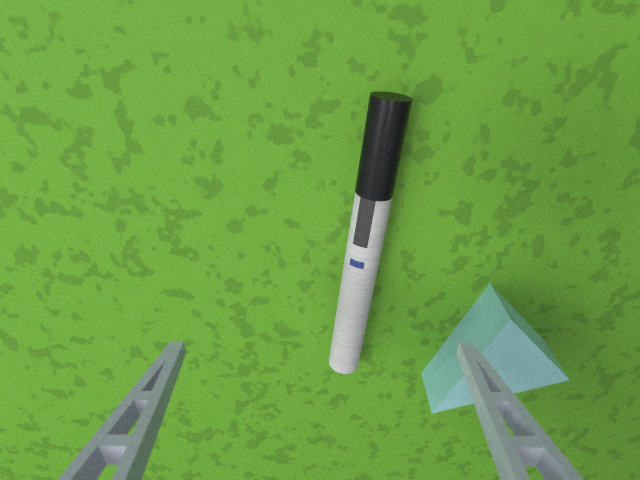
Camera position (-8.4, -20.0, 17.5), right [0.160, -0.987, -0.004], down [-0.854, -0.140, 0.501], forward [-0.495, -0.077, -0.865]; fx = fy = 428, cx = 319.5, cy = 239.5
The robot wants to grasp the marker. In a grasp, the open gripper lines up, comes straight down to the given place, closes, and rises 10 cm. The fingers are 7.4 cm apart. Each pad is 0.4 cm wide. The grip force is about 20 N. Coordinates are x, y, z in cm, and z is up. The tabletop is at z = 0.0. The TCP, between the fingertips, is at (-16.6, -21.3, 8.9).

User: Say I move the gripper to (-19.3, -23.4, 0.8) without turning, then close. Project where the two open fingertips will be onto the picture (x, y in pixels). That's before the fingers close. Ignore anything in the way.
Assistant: (277, 270) and (434, 270)

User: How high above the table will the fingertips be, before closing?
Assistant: 0.8 cm

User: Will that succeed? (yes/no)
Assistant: yes
